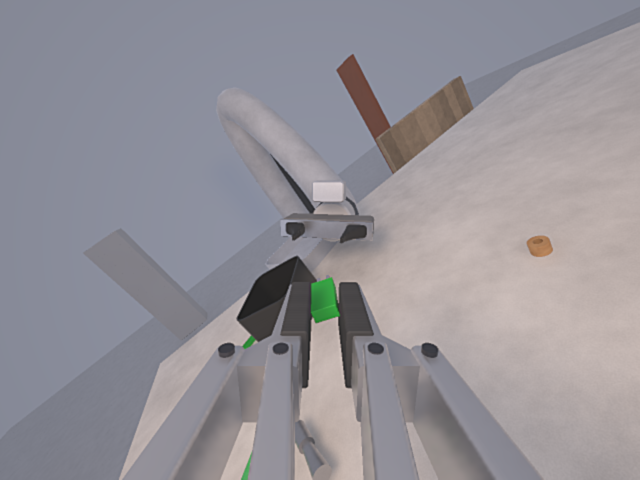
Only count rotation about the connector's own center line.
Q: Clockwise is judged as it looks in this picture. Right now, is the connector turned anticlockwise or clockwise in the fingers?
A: anticlockwise
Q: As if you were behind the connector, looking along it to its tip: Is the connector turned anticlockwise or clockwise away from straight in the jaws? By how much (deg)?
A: 19° anticlockwise
